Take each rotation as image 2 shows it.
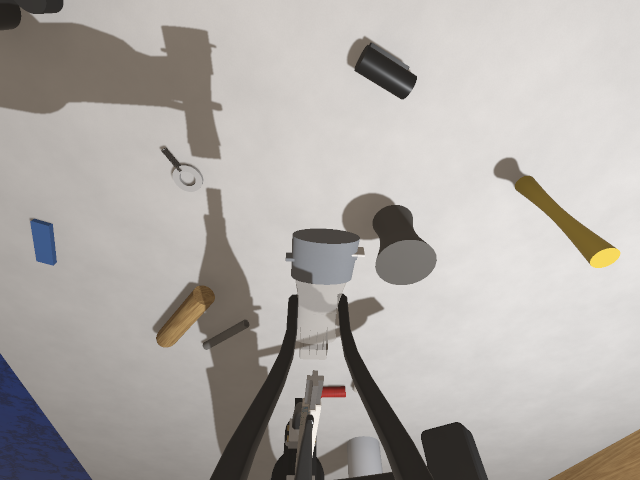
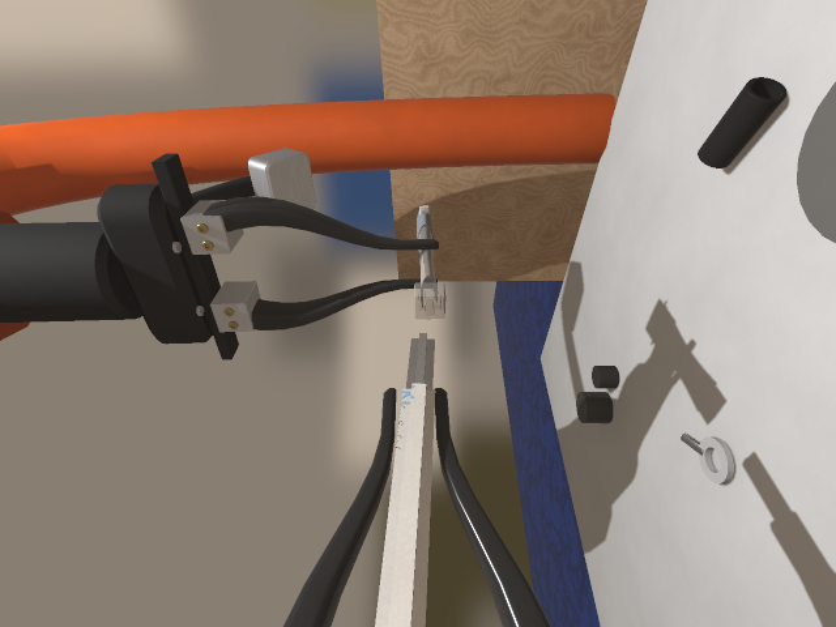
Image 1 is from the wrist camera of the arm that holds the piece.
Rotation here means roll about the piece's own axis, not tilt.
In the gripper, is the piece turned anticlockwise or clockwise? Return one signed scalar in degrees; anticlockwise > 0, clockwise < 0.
0.2
